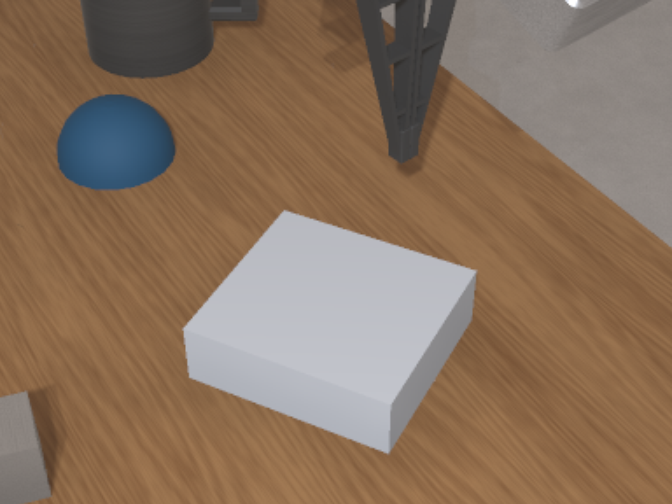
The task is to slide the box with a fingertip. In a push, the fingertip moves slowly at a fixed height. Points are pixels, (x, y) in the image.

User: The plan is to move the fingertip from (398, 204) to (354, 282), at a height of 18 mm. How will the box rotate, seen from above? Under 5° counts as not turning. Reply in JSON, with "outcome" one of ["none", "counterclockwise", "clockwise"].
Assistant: {"outcome": "none"}
